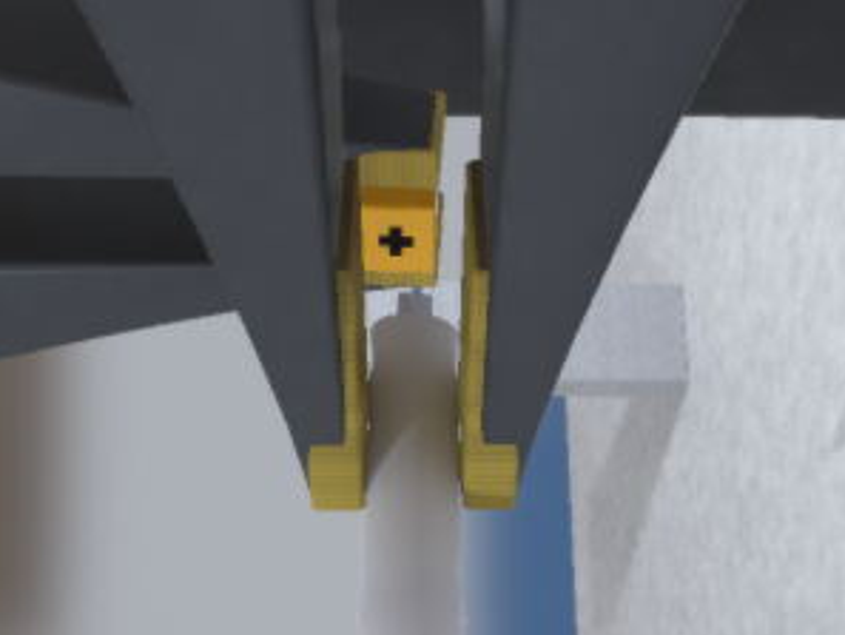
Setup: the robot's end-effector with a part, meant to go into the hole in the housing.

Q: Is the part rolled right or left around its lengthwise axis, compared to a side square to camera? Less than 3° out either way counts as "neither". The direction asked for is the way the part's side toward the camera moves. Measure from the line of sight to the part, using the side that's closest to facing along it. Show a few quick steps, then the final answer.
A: Across its leading end, its midline runs from (397, 294) to (432, 298)
Square to the camera, that would run from (397, 296) to (432, 296)
So it's rolled about 8° right
Answer: Right
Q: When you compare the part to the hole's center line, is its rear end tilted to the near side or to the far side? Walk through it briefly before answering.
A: If it were straight, the part would be seen about 37° from end-on
It's seen about 47° from end-on
Its rear end leans 47 - 37 = 10° to the far side, so its leading end points to the near side
Answer: Far side
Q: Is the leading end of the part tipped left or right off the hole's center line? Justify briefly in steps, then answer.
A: Leading end at (415, 296)
50 mm back along its center line: (411, 625)
If it were straight, that would be at (394, 581)
The difference has a component of 21.1 px right
At about 9.2 px/mm, that's 21.1 / 9.2 = 2.3 mm
Its rear end leans asin(2.3 / 50) = 3° that way, so its leading end points left
Answer: Left
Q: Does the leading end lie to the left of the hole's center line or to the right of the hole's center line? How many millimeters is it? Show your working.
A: Leading end at (415, 296), hole at (395, 241)
Gap along the axis ≈ 19.1 mm
Pushed straight in, it lands at (420, 219)
Its miss has a component of 22.8 px right
Scale that way ≈ 6.64 px/mm
Offset = 22.8 / 6.64 = 3.4 mm
Answer: Right, 3.4 mm
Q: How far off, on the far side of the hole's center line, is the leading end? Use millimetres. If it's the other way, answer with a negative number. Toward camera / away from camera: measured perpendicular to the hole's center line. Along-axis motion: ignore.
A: -4.3
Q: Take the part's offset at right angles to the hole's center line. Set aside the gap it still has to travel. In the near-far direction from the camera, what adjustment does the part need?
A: Move it farther from the camera.
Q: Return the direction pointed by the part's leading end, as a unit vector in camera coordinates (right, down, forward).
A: [-0.01, -0.80, 0.61]
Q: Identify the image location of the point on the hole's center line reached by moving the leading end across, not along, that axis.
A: (388, 318)
